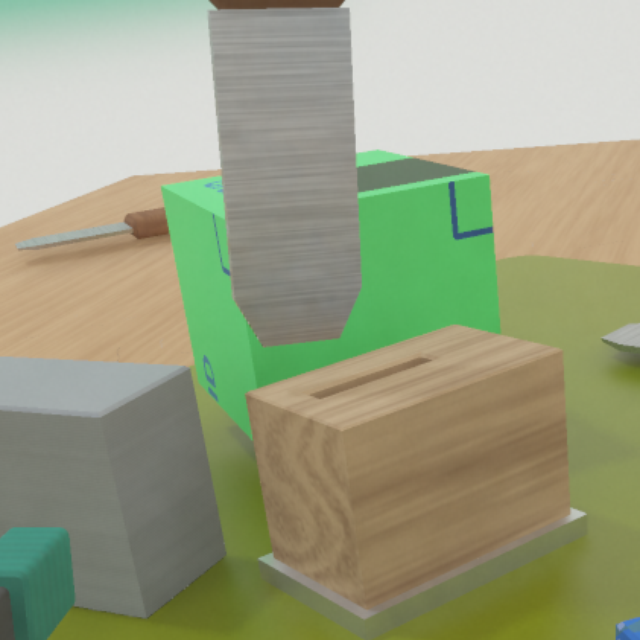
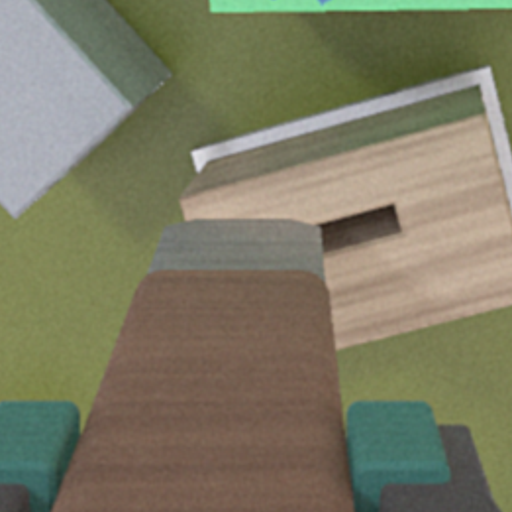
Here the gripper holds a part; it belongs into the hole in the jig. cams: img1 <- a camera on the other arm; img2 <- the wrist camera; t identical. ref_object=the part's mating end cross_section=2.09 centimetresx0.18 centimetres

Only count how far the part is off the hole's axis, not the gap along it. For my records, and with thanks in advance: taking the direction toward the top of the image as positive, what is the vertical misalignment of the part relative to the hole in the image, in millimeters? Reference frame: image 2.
+3.9 mm
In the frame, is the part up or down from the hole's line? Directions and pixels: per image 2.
It's up from the line in the frame.
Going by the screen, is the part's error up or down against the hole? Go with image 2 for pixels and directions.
The error is up on the screen.
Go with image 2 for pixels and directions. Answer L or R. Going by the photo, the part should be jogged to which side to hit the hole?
R
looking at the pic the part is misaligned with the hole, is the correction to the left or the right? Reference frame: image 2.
to the right
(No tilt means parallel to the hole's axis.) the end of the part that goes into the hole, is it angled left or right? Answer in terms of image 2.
left
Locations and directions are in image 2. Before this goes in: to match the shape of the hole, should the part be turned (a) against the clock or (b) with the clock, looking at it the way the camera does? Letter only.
a
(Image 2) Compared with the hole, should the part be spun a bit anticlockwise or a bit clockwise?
anticlockwise
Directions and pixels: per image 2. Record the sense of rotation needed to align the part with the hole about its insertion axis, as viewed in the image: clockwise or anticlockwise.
anticlockwise
